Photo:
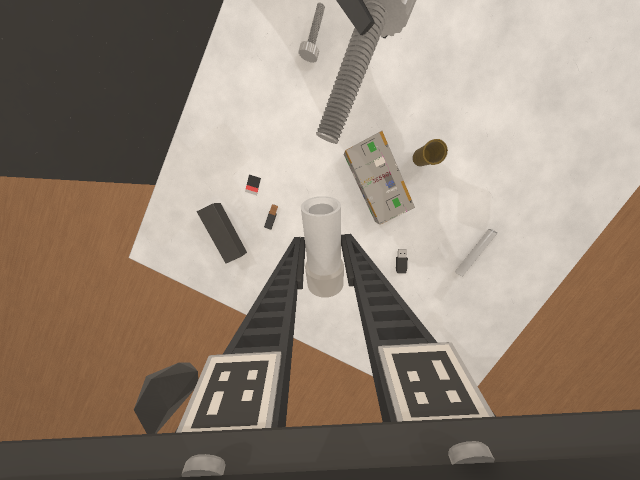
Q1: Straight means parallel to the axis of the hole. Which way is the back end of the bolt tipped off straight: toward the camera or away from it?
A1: The back end is tipped away from the camera.
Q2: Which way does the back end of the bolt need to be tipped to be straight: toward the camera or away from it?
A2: The back end needs to be tipped toward the camera.
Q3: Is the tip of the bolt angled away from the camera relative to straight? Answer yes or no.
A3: no
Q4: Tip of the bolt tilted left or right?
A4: Left
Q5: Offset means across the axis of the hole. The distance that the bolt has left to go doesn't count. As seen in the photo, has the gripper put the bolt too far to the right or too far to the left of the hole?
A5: It has put it too far to the right.
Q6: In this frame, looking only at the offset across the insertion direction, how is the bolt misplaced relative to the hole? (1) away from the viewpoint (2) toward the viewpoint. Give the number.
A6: 1
